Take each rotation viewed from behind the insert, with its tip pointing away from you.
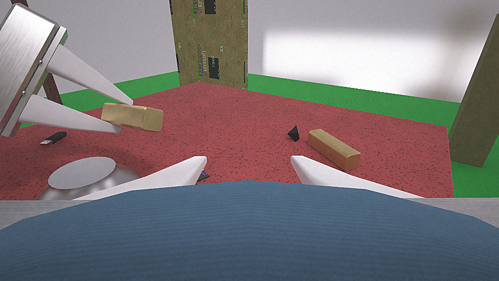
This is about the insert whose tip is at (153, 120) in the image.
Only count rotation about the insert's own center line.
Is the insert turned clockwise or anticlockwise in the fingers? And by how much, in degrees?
14° clockwise
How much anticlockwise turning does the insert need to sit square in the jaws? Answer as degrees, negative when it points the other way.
+14
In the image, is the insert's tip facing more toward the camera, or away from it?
Toward
